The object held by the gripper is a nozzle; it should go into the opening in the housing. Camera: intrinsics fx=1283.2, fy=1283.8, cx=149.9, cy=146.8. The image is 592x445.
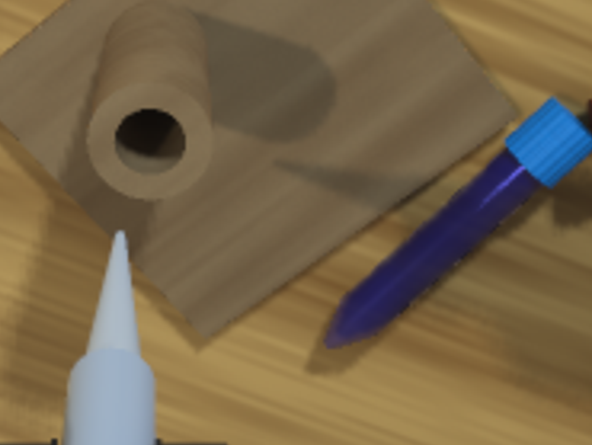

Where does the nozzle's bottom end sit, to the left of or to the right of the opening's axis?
left
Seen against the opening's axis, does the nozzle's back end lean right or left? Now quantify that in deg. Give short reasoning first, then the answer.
Tip at [120, 235]
50 mm back along its center line: [110, 414]
If it were straight, that would be at [100, 425]
The difference has a component of 8.7 px right
At about 8.62 px/mm, that's 8.7 / 8.62 = 1.0 mm
Its back end leans asin(1.0 / 50) = 1° that way, so its tip points left
So: right, 1°
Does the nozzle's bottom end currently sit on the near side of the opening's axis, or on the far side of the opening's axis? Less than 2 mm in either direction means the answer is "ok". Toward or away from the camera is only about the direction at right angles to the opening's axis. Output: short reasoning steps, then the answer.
Tip at [120, 235], opening at [150, 142]
Gap along the axis ≈ 7.7 mm
Pushed straight in, it lands at [122, 214]
Its miss has a component of 74.6 px to the far side
Scale that way ≈ 5.88 px/mm
Offset = 74.6 / 5.88 = 12.7 mm
So: far side
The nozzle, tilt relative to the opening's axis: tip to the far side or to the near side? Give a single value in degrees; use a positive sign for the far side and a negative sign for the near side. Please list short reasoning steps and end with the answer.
Tip at [120, 235]
50 mm back along its center line: [110, 414]
If it were straight, that would be at [100, 425]
The difference has a component of 11.5 px to the near side
At about 7.29 px/mm, that's 11.5 / 7.29 = 1.6 mm
Its back end leans asin(1.6 / 50) = 2° that way, so its tip points to the far side
So: 2
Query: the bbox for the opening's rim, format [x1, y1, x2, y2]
[114, 108, 185, 174]
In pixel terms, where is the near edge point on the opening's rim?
[153, 108]
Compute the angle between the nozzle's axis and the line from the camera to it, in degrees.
24°
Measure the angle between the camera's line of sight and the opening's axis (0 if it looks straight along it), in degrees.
22°
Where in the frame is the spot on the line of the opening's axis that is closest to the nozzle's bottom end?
[148, 161]
